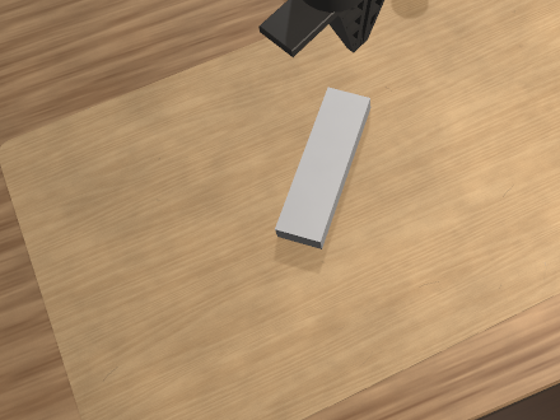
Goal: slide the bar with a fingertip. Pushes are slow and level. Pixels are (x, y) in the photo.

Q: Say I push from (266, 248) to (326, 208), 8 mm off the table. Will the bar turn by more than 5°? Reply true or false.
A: true
